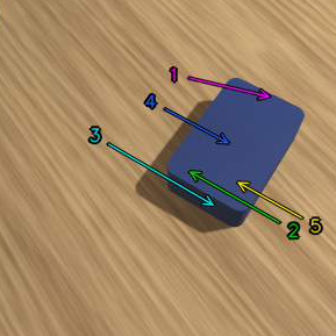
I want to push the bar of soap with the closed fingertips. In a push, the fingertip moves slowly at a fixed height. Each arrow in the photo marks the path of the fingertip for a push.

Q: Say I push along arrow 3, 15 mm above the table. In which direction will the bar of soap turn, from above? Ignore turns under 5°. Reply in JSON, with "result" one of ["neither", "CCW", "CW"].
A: {"result": "CCW"}
